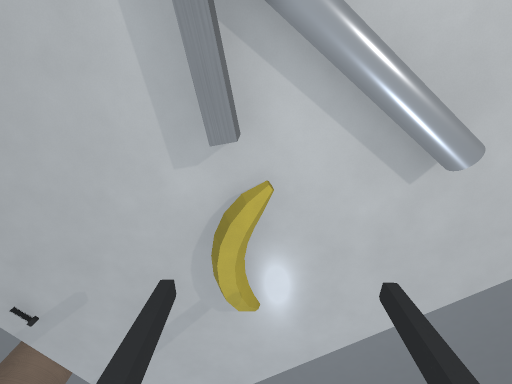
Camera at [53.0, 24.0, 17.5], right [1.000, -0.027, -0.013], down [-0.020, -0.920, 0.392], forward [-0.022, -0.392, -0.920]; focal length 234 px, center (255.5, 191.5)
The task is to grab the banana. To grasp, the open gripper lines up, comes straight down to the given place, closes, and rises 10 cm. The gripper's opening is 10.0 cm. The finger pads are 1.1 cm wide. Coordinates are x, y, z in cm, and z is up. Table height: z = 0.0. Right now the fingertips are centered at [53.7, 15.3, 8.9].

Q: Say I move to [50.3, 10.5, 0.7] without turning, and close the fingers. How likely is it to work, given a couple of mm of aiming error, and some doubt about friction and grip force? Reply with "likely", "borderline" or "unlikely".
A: likely

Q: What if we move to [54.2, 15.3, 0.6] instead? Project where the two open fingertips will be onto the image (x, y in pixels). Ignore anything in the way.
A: [214, 208] and [338, 210]

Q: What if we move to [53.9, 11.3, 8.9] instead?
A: [190, 341] and [371, 344]
